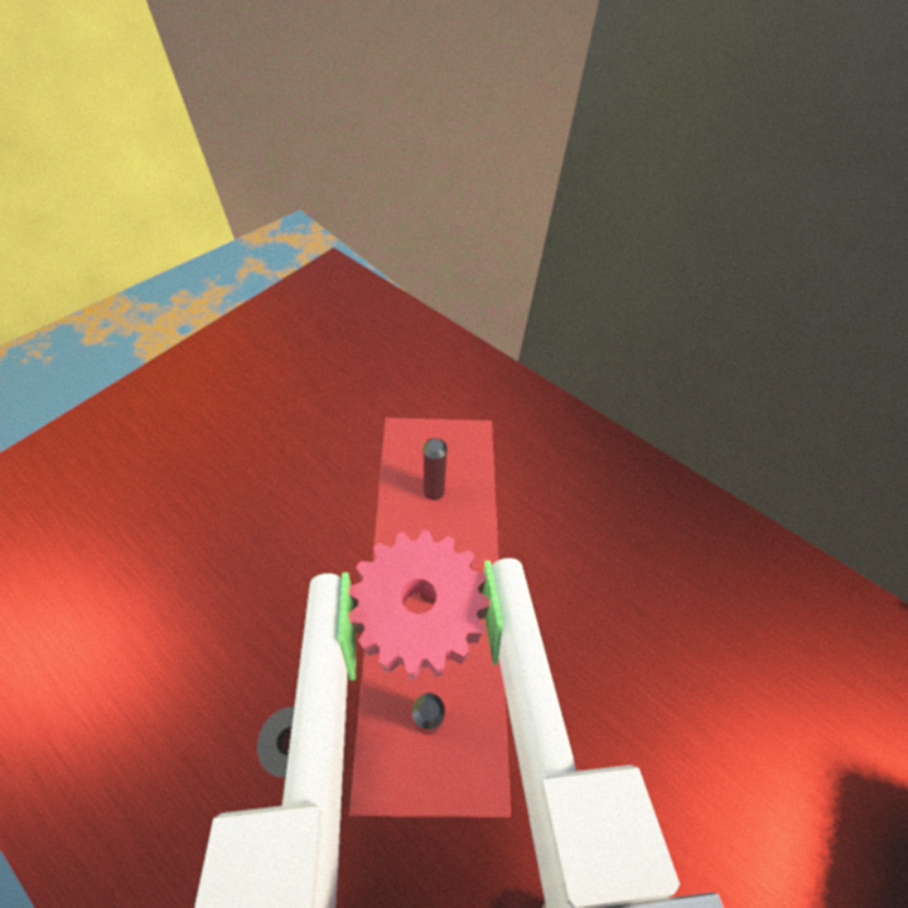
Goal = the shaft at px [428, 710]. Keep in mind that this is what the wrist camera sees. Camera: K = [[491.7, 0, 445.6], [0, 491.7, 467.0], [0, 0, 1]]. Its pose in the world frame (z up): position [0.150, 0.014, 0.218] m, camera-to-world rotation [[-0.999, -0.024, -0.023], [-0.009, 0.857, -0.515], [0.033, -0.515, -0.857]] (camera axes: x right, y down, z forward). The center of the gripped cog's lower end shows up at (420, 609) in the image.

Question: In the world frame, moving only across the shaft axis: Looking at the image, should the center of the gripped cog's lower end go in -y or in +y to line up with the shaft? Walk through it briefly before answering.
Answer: Move right ≈ 3.2 mm, along [-1.00, -0.01, 0.00]
Move down in the image ≈ 26.7 mm, along [-0.01, 1.00, 0.00]
y: 3.2 × -0.01 + 26.7 × 1.0 = 26.7 mm
So: +y
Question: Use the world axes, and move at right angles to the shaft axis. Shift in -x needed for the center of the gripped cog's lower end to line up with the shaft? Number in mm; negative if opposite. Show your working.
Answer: Move right ≈ 3.2 mm, along [-1.00, -0.01, 0.00]
Move down in the image ≈ 26.7 mm, along [-0.01, 1.00, 0.00]
x: 3.2 × -1.0 + 26.7 × -0.01 = -3.5 mm
So: +3.5
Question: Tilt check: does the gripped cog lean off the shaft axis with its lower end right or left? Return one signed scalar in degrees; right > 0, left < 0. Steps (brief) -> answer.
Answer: Lower end at (420, 609)
10 mm back along its center line: (419, 599)
If it were straight, that would be at (419, 599)
The difference has a component of 0.2 px left
At about 3.52 px/mm, that's 0.2 / 3.52 = 0.1 mm
Its tail end leans asin(0.1 / 10) = 1° that way, so its lower end points right
So: +1
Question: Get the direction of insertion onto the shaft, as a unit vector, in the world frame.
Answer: [0.00, 0.00, -1.00]
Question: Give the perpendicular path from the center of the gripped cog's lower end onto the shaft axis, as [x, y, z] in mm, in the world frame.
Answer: [-3.4, 26.7, 0.0]
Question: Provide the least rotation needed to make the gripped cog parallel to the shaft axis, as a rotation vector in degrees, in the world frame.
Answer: [0, 0, 0]
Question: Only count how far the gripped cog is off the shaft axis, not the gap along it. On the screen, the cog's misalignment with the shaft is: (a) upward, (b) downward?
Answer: (a) upward
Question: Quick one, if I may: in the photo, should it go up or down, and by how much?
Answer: Down, 26.7 mm
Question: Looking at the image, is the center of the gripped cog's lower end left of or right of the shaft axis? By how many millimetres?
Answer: Left, 3.2 mm
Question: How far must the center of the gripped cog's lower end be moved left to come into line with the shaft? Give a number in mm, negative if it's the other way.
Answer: -3.2
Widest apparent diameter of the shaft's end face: 22 px
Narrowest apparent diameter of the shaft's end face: 20 px
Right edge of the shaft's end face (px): (438, 710)
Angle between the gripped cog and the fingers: 72 degrees
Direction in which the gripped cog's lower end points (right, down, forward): [-0.03, 0.51, 0.86]
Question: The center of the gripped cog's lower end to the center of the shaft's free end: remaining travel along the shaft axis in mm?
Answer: Hard to tell from nearly end-on: about 0 to 12 mm. A side view would settle it.
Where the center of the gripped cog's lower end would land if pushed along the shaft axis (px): (420, 616)
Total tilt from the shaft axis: 0 degrees
